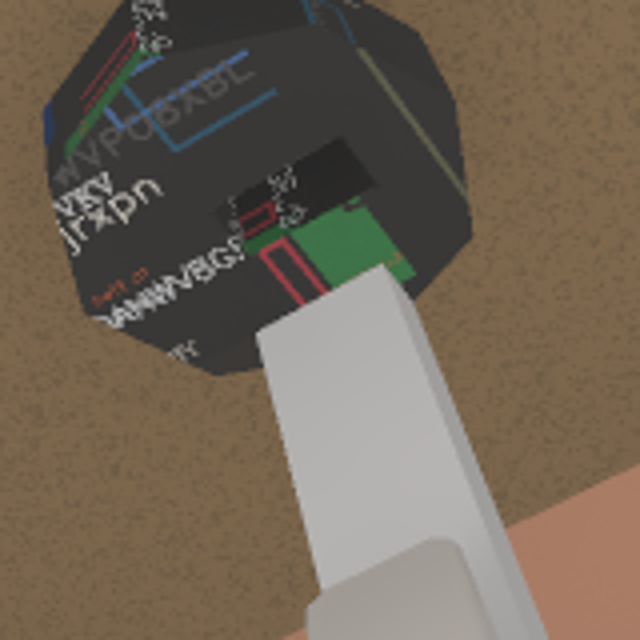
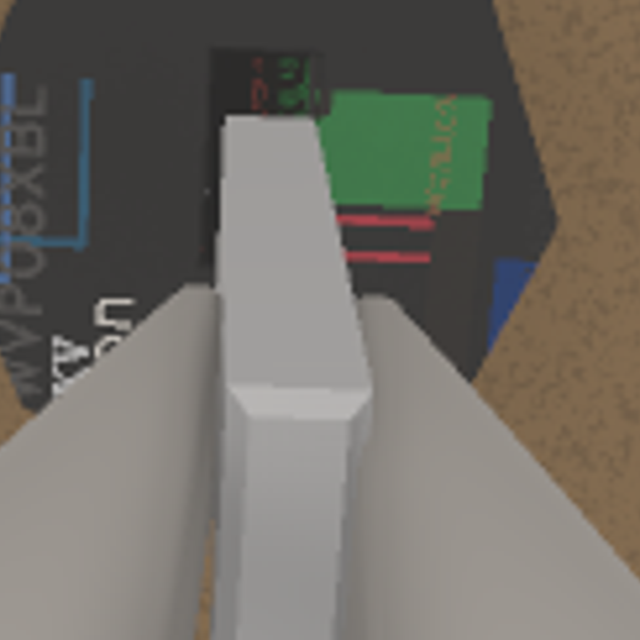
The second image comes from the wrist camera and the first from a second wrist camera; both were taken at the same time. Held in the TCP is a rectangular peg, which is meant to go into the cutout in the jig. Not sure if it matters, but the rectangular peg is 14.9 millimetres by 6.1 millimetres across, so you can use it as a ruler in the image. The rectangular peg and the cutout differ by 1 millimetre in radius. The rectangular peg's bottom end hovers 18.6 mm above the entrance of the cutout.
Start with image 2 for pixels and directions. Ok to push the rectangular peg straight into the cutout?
Yes. It's lined up and straight, so slide it straight in.
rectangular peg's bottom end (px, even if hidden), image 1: [331, 310]
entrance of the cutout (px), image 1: [294, 199]
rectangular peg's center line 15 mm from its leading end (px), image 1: [367, 420]
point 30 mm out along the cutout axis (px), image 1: [356, 392]
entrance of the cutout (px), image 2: [259, 163]
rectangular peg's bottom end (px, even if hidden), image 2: [263, 221]
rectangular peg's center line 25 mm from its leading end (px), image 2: [271, 328]
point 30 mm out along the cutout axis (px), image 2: [265, 267]
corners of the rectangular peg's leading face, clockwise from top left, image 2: [238, 127], [298, 130], [287, 312], [228, 309]
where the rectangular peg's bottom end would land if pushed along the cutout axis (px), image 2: [259, 161]
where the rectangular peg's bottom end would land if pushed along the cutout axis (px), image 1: [295, 199]
